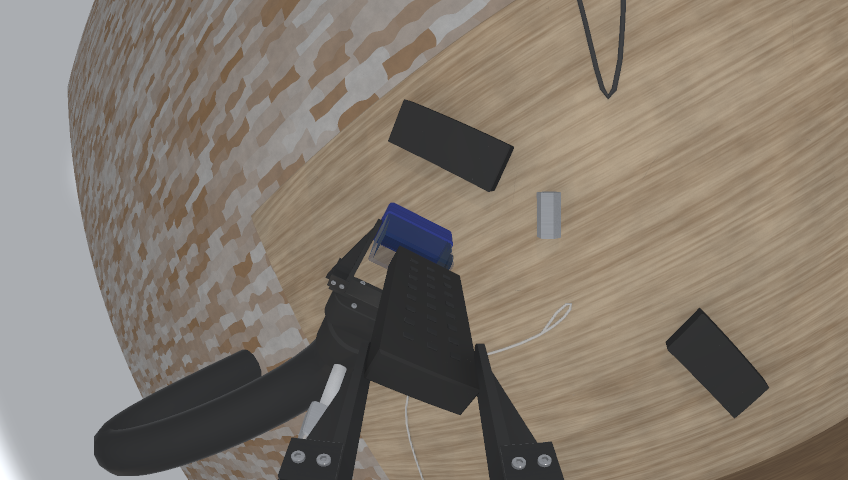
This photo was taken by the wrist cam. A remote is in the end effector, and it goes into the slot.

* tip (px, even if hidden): (424, 270)
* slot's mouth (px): (410, 262)
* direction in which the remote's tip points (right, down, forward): [0.01, -0.33, 0.94]
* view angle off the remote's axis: 24°
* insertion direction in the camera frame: [0.02, -0.40, 0.92]
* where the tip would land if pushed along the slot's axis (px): (424, 264)
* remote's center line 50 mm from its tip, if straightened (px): (422, 311)
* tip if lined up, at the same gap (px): (410, 267)
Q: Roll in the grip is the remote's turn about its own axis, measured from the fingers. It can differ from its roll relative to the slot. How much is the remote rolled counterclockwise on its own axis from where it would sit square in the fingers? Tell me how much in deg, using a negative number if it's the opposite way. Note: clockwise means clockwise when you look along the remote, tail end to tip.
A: -27
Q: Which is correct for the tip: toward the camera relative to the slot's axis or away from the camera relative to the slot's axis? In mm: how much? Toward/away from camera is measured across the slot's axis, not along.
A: away, 1.1 mm
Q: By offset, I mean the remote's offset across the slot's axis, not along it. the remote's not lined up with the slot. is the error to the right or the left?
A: to the right
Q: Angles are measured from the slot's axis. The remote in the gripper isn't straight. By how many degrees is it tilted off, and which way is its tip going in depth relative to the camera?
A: 4°, tip away from the camera
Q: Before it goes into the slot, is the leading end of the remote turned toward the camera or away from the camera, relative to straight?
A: away
